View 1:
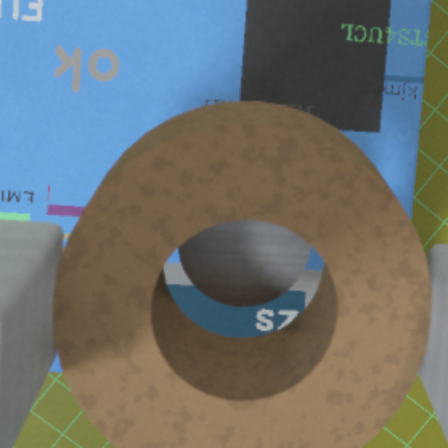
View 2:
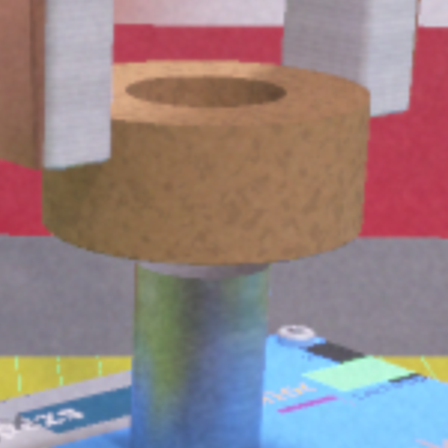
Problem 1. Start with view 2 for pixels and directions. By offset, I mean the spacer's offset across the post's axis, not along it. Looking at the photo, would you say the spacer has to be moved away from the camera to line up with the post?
No

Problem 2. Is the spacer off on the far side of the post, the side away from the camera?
Yes
